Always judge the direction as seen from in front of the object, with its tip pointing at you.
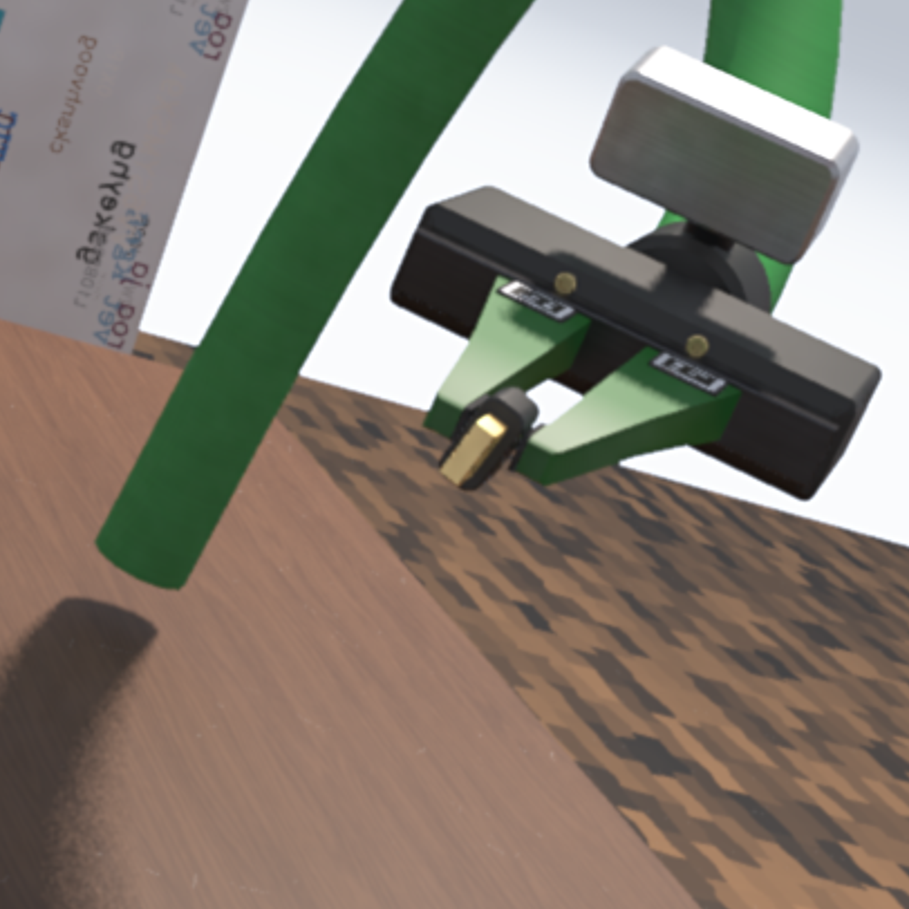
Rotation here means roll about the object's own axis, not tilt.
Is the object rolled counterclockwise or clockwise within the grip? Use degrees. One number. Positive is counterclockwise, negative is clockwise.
-13
